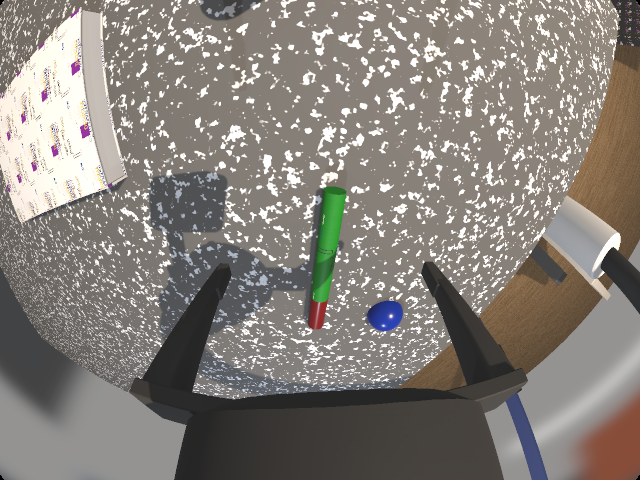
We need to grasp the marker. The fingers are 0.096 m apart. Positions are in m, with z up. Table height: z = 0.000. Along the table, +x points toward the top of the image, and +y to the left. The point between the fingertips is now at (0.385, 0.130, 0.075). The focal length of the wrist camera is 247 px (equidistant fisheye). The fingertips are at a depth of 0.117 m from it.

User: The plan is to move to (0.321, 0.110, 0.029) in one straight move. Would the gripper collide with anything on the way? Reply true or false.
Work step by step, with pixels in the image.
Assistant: Path of the gripper's tip: (327, 269) to (350, 296)
Height above the table: 0.075 m to 0.029 m
Nothing is in the way.
Answer: false
